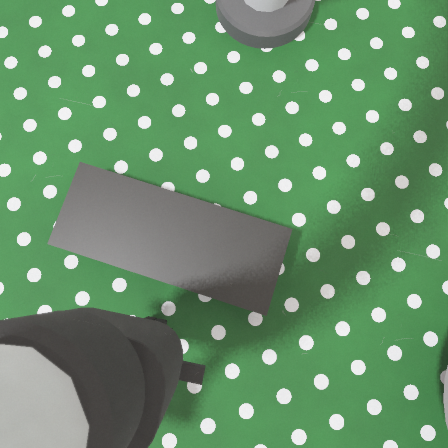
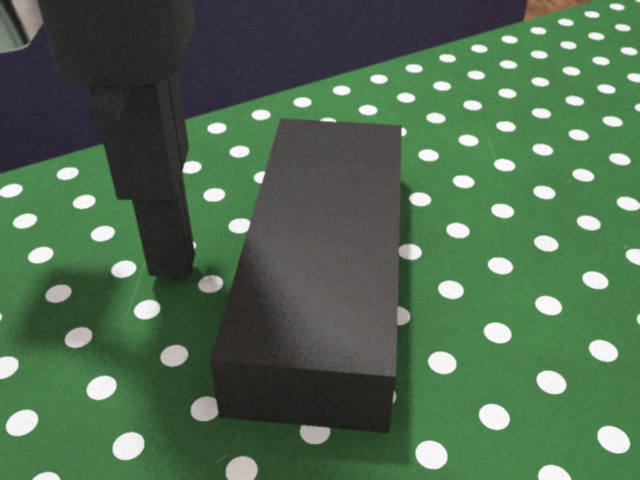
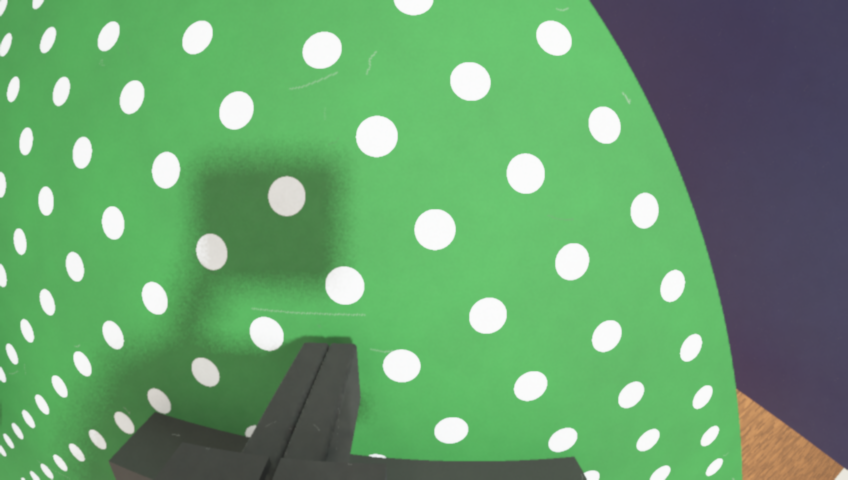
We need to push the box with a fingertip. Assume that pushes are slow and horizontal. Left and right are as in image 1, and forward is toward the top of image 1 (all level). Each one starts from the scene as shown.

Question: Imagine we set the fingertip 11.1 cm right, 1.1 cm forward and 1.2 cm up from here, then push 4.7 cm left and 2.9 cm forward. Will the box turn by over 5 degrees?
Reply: No

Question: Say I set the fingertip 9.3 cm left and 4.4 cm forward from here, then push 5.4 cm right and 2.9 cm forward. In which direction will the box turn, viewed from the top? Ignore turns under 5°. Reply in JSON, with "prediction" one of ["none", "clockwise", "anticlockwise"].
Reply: {"prediction": "clockwise"}

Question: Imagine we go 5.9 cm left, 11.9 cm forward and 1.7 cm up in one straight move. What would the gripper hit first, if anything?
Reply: The box

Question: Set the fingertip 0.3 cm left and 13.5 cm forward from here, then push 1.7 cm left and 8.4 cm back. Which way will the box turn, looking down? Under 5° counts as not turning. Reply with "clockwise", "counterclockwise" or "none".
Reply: counterclockwise

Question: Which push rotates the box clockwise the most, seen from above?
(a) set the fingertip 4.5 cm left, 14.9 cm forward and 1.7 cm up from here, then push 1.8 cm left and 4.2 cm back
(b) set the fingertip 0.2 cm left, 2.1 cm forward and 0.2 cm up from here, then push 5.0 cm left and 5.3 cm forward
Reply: (b)

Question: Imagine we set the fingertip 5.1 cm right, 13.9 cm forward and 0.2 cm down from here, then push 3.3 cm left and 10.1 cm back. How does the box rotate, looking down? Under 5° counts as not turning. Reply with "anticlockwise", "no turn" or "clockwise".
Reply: clockwise

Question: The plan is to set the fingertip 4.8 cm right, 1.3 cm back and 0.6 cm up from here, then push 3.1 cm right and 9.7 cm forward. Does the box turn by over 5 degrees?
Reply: Yes.

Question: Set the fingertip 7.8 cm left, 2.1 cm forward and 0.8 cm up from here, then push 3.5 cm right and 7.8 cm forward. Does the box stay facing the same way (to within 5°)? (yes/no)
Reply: no

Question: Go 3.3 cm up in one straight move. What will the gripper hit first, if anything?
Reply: Nothing
